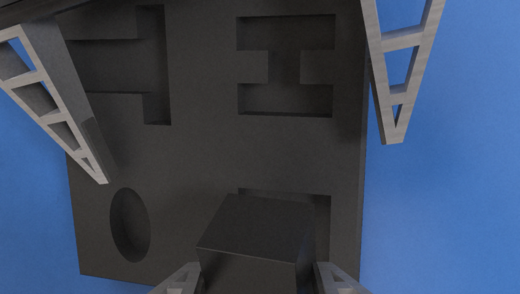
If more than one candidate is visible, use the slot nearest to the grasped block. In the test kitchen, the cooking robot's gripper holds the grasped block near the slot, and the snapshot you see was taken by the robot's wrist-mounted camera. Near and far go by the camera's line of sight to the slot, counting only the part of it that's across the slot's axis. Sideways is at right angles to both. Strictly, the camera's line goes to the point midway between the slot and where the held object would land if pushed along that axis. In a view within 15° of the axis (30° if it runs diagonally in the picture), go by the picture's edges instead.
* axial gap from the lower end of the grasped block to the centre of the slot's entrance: 18.5 mm

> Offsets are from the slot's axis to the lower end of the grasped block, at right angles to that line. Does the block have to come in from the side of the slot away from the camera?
No

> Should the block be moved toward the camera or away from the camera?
away from the camera

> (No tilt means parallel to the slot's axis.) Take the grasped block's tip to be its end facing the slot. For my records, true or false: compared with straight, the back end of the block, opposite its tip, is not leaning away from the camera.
False

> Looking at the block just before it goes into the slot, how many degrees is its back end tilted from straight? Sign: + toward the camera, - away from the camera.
-17°

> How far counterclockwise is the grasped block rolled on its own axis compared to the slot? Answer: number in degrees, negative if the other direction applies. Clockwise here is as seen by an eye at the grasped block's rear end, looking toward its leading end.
0
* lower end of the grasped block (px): (274, 240)
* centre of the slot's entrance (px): (282, 244)
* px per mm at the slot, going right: 2.9
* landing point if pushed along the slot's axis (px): (286, 216)
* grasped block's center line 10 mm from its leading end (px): (264, 264)
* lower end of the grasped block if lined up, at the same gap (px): (269, 271)

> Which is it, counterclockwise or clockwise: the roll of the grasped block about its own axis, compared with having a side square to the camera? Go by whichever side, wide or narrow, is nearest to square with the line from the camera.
counterclockwise
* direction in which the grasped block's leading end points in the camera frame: [0.30, -0.51, 0.81]
